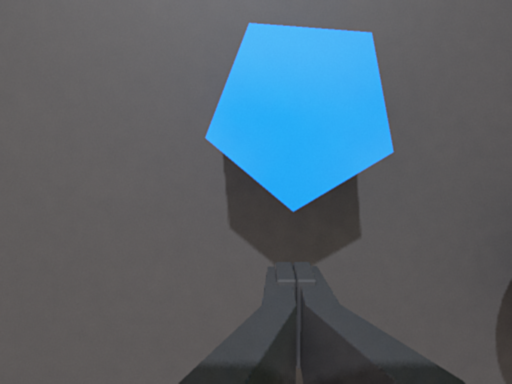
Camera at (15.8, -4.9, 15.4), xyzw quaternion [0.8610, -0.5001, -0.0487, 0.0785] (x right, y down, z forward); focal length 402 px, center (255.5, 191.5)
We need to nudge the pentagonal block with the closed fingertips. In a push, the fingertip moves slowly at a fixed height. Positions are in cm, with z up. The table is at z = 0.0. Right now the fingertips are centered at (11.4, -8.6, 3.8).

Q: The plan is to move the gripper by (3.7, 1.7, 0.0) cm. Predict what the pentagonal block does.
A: It slides along with almost no turn.

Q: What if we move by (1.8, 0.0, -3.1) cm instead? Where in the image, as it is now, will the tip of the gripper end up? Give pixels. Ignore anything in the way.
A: (310, 226)

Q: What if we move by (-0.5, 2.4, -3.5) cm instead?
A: (225, 242)

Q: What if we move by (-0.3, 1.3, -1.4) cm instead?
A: (250, 274)

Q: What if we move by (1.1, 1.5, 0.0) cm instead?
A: (268, 251)

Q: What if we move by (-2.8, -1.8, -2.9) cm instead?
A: (289, 348)

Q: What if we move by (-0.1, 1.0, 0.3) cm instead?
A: (261, 292)
